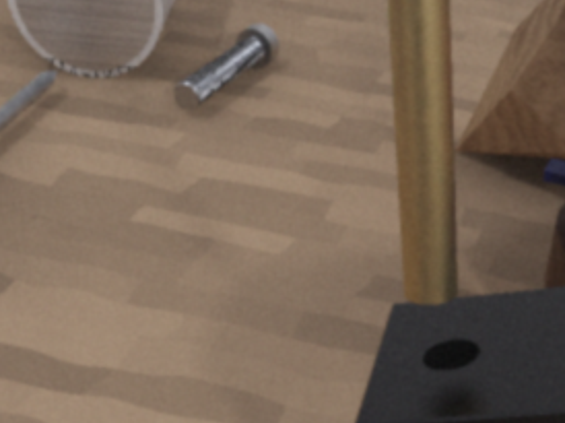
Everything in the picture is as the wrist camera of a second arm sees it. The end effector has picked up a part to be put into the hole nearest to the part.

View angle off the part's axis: 65.3°
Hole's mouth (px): (451, 354)
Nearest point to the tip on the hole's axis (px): (439, 297)
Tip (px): (431, 292)
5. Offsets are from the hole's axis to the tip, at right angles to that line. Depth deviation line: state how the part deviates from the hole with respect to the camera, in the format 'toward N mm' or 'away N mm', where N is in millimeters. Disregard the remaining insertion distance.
away 1.3 mm
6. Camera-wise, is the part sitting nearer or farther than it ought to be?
farther
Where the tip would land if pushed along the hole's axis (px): (442, 349)
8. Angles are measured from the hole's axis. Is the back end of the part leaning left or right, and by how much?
Right, 8.3°
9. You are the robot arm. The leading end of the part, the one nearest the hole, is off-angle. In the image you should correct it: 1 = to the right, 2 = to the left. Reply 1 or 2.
1
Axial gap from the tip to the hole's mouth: 6.5 mm
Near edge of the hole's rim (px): (454, 369)
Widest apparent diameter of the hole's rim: 59 px
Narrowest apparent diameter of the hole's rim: 29 px
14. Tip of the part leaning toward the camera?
Yes
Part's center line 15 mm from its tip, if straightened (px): (401, 146)
